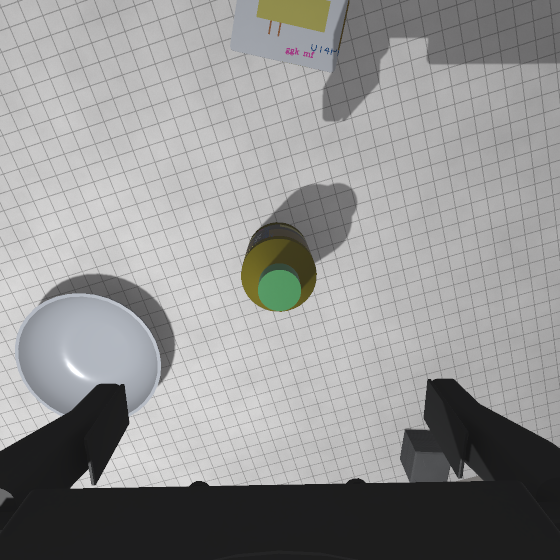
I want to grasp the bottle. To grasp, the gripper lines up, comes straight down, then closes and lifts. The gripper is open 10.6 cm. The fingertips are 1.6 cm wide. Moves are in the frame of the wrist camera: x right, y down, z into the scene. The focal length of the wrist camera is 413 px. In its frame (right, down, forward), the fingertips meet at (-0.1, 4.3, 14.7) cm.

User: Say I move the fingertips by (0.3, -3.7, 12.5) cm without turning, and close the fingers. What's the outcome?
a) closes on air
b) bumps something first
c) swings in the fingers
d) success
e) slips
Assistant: d

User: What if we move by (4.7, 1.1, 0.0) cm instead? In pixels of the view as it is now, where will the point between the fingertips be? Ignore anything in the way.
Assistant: (410, 432)

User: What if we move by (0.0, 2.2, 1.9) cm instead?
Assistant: (277, 442)

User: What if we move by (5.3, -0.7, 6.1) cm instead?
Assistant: (382, 352)

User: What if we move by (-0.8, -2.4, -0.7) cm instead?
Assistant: (253, 336)
